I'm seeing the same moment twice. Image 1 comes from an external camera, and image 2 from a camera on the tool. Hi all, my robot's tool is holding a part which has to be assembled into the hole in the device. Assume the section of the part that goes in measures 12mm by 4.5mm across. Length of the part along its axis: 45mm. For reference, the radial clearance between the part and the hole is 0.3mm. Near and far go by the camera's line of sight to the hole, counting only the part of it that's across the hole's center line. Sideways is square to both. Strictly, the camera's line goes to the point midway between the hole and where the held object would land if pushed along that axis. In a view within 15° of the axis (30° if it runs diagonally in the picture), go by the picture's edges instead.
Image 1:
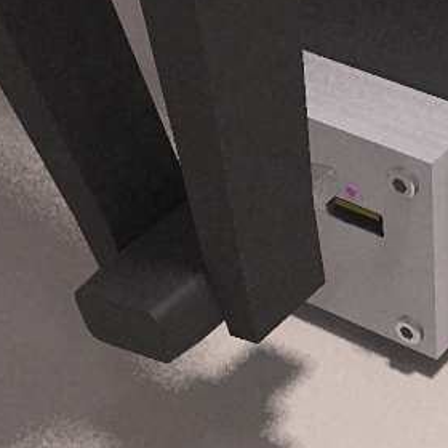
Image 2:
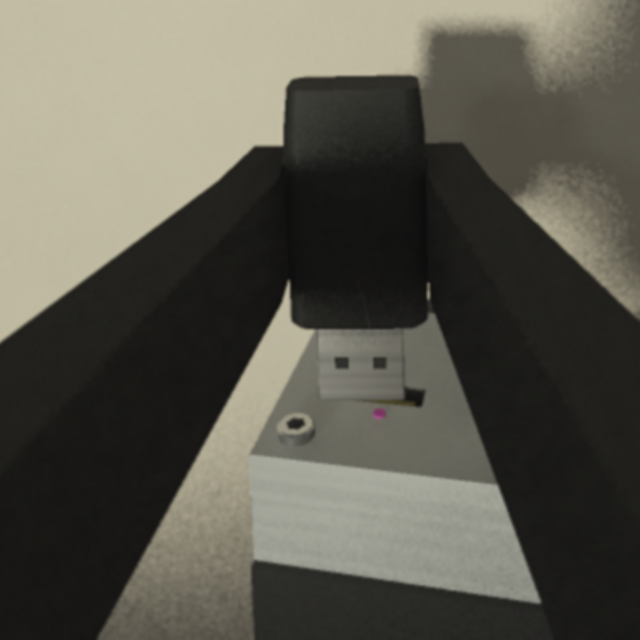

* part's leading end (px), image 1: (311, 172)
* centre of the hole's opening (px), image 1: (354, 215)
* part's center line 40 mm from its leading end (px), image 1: (145, 308)
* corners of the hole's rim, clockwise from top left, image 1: (324, 191), (382, 215), (384, 238), (327, 215)
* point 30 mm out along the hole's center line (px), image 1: (247, 309)
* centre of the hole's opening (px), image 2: (385, 393)
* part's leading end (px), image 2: (362, 391)
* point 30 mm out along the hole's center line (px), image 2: (381, 218)
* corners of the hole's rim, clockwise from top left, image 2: (351, 380), (426, 388), (422, 407), (344, 399)
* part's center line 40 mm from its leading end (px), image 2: (354, 117)
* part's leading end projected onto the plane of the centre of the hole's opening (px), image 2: (364, 459)
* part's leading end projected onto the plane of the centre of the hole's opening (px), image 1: (349, 141)
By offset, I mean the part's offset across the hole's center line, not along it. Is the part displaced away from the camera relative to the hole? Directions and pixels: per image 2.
No
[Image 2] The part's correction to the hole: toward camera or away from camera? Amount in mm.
Away from camera, 15.3 mm.
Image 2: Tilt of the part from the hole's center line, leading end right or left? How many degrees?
0.0 degrees
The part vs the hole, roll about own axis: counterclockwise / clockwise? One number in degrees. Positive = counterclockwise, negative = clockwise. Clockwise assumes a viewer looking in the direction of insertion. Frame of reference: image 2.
+10.0
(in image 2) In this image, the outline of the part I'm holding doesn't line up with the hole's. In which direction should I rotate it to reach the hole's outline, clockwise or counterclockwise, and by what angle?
Clockwise, 10.0°.
